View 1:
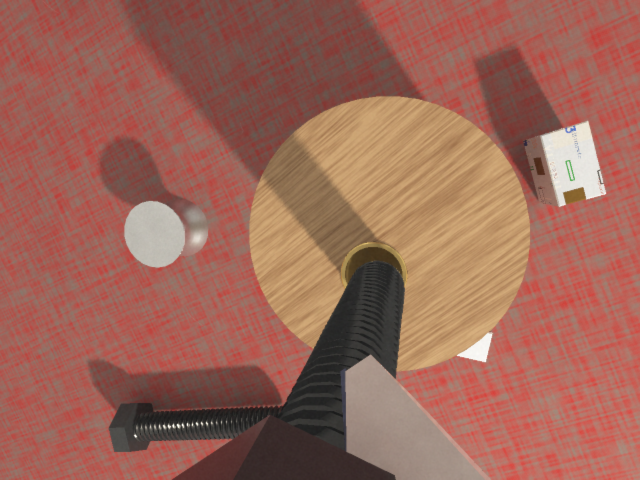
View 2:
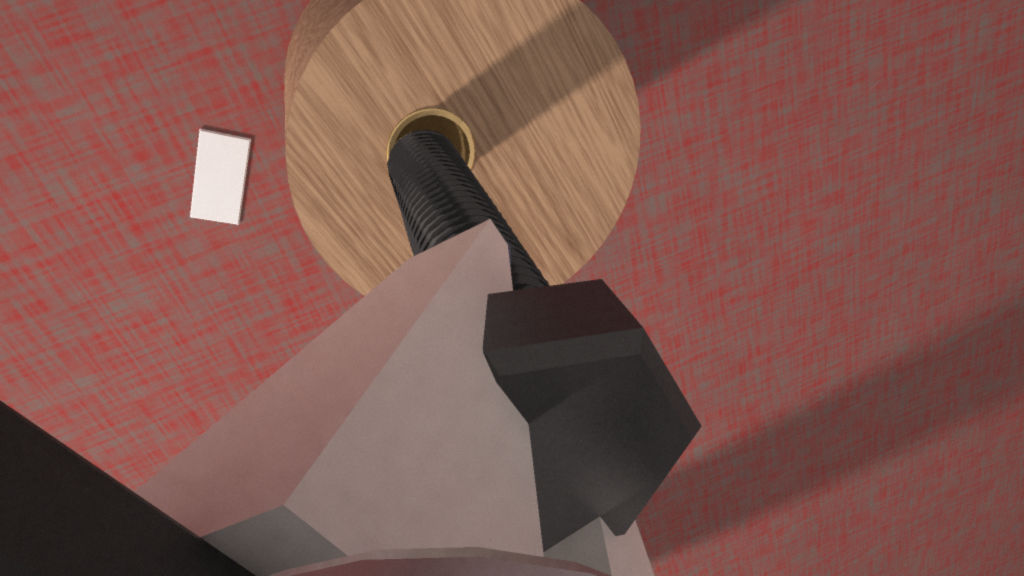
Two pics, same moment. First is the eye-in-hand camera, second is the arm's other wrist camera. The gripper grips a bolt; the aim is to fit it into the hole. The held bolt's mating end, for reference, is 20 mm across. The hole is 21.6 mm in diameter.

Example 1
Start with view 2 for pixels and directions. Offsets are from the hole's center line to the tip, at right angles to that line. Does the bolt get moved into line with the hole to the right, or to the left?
right

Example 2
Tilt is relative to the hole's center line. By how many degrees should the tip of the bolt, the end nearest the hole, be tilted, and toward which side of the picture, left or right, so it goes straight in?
2° to the left

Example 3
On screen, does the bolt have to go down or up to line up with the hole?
Up

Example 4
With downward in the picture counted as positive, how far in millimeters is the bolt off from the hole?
+1.6 mm
